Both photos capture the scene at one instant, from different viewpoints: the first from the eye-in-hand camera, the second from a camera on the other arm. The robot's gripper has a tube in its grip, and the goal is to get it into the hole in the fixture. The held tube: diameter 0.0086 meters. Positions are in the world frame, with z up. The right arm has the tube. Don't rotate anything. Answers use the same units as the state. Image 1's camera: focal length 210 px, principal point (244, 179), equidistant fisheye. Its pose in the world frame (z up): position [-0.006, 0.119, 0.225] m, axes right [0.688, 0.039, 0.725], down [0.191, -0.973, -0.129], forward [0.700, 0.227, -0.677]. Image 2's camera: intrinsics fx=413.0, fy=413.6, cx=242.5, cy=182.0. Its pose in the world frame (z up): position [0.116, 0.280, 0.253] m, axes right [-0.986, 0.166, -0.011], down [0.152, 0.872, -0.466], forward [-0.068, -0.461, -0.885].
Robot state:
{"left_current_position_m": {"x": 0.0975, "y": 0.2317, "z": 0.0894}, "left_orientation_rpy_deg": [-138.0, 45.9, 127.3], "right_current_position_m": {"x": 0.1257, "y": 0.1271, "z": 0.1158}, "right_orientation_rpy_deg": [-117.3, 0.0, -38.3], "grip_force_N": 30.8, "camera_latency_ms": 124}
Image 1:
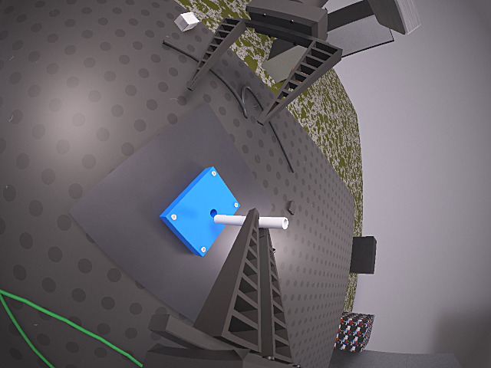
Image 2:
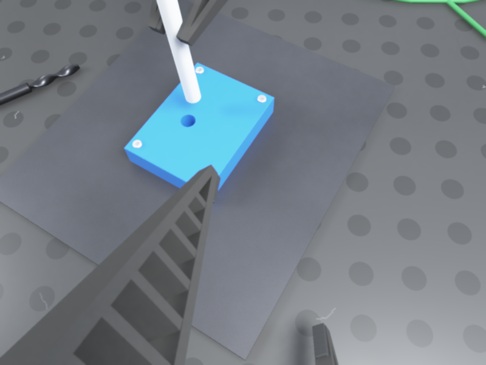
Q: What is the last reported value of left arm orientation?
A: [-138.0, 45.9, 127.3]
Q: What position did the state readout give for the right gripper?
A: {"x": 0.1257, "y": 0.1271, "z": 0.1158}
